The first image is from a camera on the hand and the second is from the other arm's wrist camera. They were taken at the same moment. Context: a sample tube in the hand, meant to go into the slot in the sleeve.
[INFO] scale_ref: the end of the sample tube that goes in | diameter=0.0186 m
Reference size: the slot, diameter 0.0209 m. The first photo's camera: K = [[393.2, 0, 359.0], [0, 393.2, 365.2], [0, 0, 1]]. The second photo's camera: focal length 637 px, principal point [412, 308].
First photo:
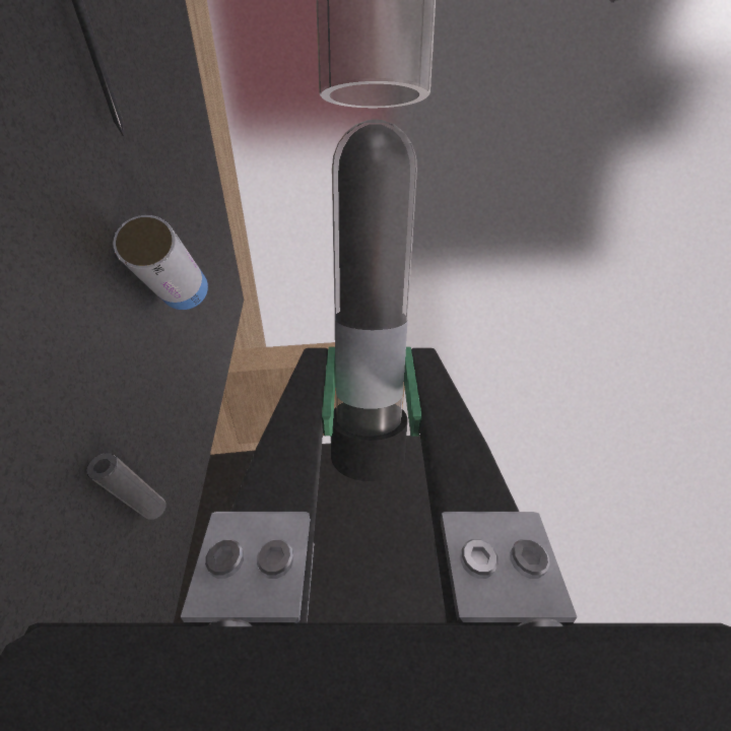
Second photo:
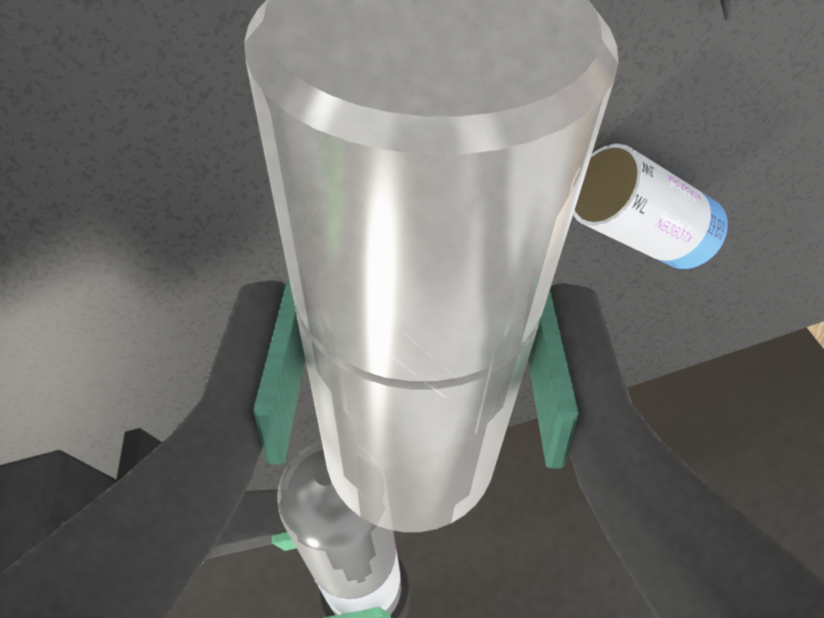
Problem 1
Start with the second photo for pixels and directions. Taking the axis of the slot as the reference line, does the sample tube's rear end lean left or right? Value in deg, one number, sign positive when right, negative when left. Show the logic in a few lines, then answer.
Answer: Tip at [325, 474]
50 mm back along its center line: [355, 561]
If it were straight, that would be at [344, 564]
The difference has a component of 11.1 px right
At about 4.53 px/mm, that's 11.1 / 4.53 = 2.5 mm
Its rear end leans asin(2.5 / 50) = 3° that way, so its tip points left
Final answer: 3

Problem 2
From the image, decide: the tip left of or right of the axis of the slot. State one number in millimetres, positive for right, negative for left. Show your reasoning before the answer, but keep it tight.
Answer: Tip at [325, 474], slot at [410, 448]
Gap along the axis ≈ 7.1 mm
Pushed straight in, it lands at [321, 455]
Its miss has a component of 89.2 px left
Scale that way ≈ 6.62 px/mm
Offset = 89.2 / 6.62 = 13.5 mm
Final answer: -13.5

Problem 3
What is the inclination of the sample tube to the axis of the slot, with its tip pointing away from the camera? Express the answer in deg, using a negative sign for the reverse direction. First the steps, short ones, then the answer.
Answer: Tip at [325, 474]
50 mm back along its center line: [355, 561]
If it were straight, that would be at [344, 564]
The difference has a component of 2.0 px farther from the camera
At about 4.64 px/mm, that's 2.0 / 4.64 = 0.4 mm
Its rear end leans asin(0.4 / 50) = 0° that way
Final answer: 0
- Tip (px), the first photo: [375, 120]
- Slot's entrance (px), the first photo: [374, 96]
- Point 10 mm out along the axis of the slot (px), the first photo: [373, 145]
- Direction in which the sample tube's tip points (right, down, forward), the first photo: [0.01, -0.90, -0.43]
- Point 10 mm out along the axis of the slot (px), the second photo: [409, 474]
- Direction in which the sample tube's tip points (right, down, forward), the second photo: [-0.02, -0.60, -0.80]
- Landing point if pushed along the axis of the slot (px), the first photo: [375, 79]

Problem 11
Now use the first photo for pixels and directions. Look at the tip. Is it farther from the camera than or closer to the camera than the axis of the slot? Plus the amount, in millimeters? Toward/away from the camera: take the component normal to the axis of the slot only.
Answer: 13.5 mm closer

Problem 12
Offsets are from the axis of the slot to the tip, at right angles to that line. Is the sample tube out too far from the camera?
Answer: No

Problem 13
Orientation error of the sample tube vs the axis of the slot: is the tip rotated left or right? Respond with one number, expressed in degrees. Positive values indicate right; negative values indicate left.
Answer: 1

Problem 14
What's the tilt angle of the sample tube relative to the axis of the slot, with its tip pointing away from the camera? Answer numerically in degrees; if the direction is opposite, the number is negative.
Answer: -3

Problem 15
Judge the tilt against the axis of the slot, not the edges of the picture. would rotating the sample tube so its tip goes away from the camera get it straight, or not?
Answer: yes
